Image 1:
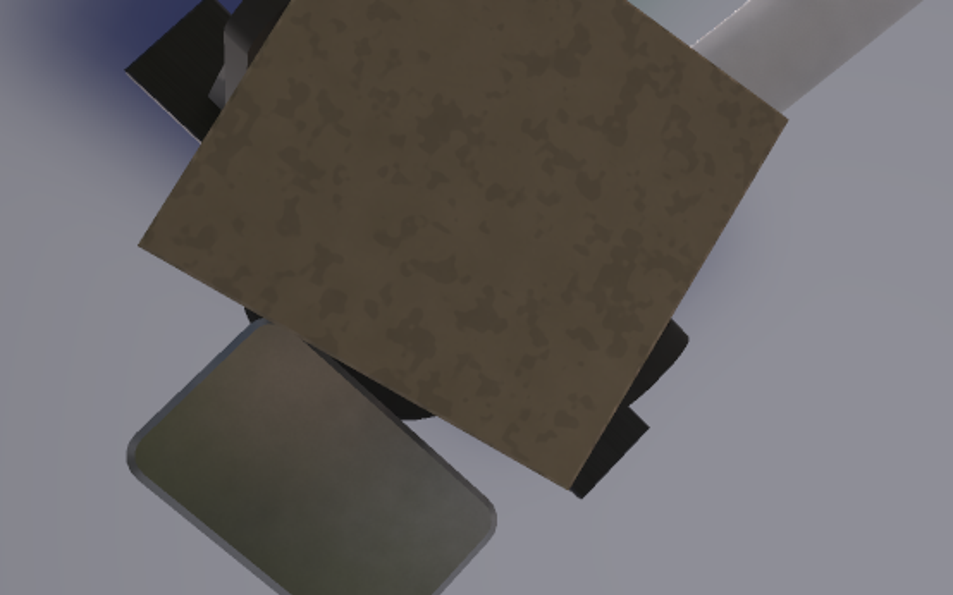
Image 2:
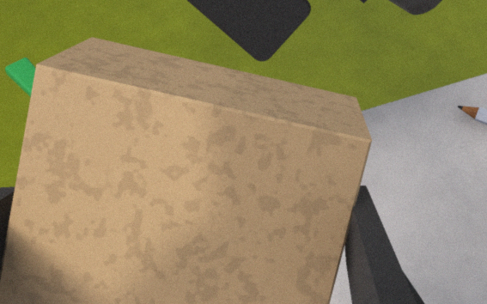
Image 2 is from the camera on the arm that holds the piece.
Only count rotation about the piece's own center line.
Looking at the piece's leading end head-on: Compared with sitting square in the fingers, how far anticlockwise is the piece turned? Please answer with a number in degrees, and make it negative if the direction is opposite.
13
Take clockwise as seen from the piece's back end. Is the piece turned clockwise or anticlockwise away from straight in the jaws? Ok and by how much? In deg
13° clockwise
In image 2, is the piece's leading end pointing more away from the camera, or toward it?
away
